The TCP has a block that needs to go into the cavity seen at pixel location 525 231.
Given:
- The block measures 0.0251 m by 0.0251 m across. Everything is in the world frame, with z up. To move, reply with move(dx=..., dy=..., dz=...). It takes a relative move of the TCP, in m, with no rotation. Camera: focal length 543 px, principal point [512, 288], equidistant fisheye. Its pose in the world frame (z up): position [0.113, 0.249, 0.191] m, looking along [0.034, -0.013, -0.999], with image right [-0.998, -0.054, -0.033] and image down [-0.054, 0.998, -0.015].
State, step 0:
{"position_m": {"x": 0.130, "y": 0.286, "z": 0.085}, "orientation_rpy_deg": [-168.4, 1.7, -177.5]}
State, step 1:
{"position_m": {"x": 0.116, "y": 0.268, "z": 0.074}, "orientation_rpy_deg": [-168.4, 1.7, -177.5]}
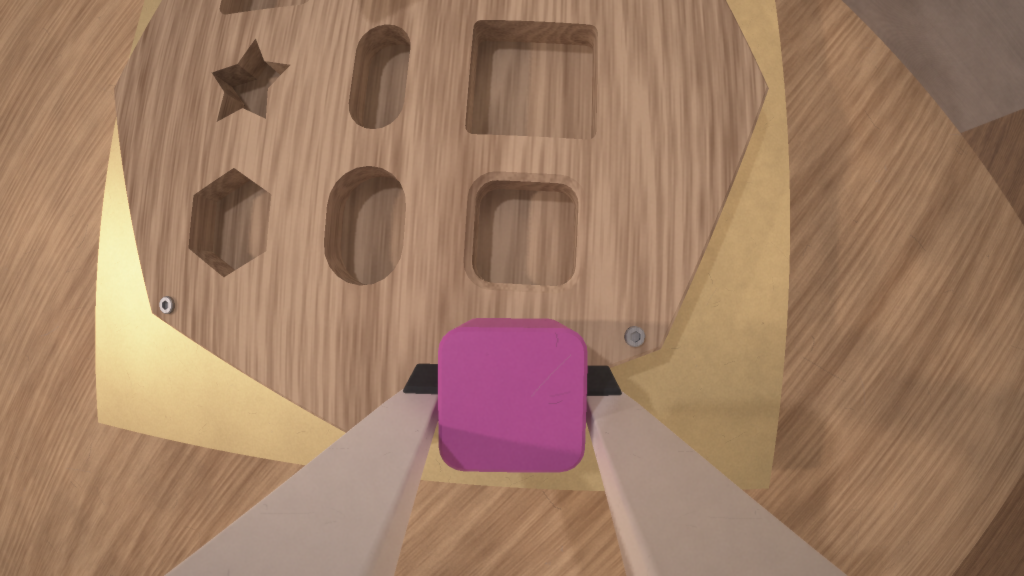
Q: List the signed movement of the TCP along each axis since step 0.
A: {"x": -0.014, "y": -0.018, "z": -0.011}
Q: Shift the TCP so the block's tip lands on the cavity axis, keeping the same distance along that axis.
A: move(dx=-0.001, dy=-0.035, dz=0.000)
